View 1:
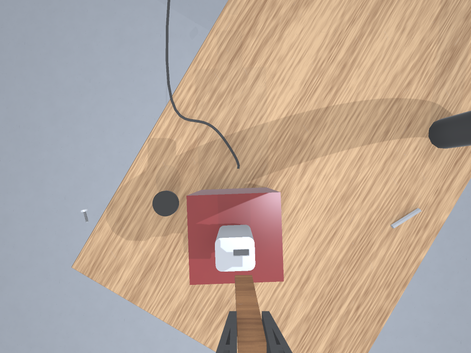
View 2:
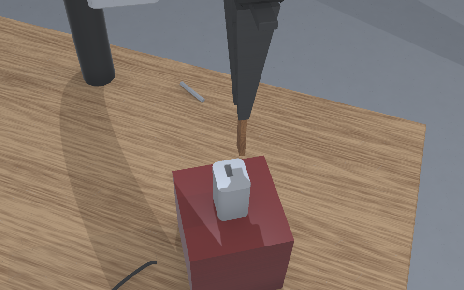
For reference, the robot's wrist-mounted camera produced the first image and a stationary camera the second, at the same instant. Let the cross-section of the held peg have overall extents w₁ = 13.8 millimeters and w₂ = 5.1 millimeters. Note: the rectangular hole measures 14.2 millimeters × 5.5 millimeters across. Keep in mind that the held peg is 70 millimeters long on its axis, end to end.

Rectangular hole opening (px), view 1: x=241, y=252
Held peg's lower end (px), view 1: x=243, y=278
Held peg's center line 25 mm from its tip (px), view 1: x=245, y=295
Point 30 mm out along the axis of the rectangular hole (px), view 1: x=242, y=266
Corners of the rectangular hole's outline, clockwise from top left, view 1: x=233, y=250, x=248, y=249, x=249, y=255, x=233, y=256
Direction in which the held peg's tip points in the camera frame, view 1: [-0.02, 0.00, 1.00]
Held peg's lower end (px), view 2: x=240, y=150
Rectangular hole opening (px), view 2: x=228, y=170
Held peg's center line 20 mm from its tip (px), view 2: x=241, y=135
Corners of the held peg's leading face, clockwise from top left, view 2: x=236, y=145, x=241, y=144, x=245, y=155, x=239, y=156
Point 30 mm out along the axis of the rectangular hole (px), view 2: x=229, y=150
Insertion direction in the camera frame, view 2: [-0.03, 0.64, 0.77]
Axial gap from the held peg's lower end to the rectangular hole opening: 26.9 mm
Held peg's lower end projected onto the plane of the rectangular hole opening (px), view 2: x=239, y=167
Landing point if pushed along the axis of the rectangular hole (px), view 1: x=242, y=264

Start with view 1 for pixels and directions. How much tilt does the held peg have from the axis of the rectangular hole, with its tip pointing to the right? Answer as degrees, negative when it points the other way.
-1

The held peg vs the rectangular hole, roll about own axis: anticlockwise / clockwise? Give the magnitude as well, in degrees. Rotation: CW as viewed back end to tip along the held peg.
2 degrees clockwise

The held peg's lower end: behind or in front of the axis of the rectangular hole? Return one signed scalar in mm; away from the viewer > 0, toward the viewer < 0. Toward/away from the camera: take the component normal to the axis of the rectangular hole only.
+11.0

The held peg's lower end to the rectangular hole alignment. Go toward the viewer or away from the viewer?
Toward
